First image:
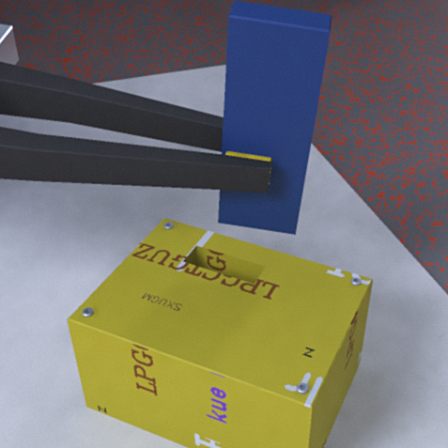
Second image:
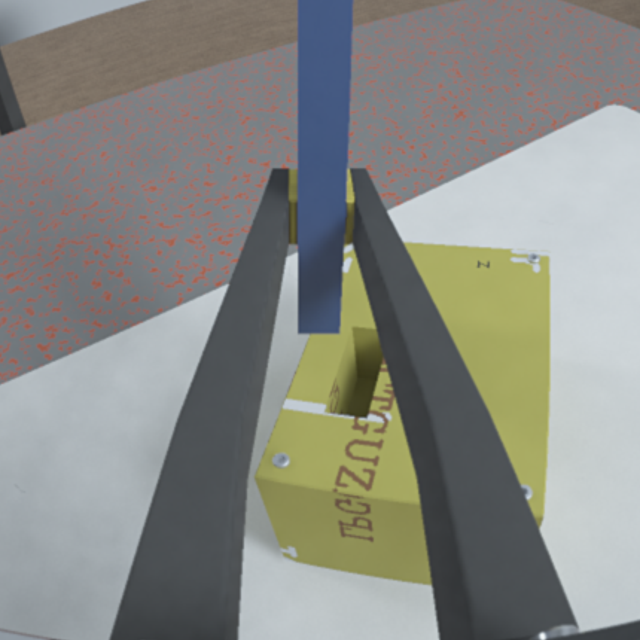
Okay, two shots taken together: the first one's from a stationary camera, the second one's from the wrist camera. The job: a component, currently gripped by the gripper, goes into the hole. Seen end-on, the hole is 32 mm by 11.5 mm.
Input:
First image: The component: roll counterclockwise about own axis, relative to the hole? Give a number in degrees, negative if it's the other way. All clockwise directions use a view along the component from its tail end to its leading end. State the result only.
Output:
17
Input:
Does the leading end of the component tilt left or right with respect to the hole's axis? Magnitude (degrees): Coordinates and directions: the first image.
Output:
4° left
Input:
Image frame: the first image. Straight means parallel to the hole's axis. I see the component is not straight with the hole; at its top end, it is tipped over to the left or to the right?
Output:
It is tipped to the right.
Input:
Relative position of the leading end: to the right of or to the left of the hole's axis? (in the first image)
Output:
right
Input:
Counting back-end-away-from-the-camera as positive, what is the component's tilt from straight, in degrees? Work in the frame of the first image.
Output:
-8 degrees
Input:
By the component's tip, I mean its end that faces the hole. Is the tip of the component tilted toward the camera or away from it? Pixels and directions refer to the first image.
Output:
away
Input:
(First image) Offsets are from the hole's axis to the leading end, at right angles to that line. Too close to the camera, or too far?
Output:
Too far.
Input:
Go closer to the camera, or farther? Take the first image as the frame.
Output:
Closer.
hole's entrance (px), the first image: [224, 264]
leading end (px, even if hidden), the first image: [258, 220]
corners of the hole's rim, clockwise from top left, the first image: [196, 245], [266, 266], [254, 283], [182, 261]
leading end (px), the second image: [317, 298]
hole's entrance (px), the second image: [359, 369]
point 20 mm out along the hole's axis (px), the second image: [353, 318]
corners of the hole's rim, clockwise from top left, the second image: [351, 326], [390, 330], [367, 418], [323, 412]
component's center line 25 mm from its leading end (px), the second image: [319, 218]
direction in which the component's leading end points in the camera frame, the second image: [0.00, 0.87, 0.49]
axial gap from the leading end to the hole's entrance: 16.6 mm
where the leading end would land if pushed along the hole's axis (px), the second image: [323, 340]
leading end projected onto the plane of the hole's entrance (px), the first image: [257, 252]
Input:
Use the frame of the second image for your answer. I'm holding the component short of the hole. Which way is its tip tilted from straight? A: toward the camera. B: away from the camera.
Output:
A
